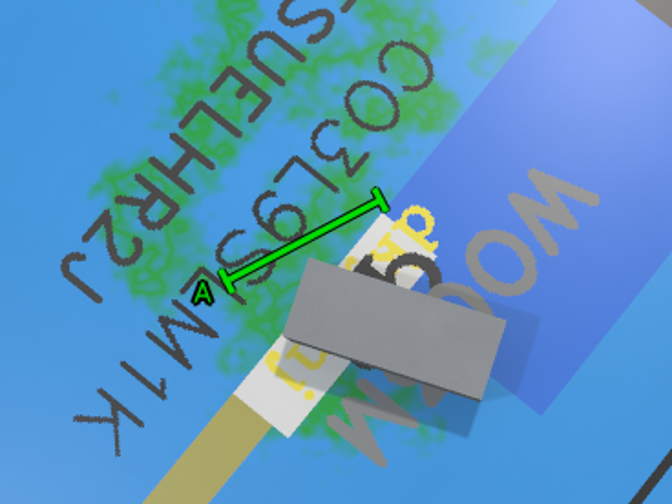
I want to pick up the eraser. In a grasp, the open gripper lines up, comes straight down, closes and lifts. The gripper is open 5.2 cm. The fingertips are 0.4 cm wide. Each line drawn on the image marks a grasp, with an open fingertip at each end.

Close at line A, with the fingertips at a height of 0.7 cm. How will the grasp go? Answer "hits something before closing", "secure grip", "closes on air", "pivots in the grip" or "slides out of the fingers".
closes on air
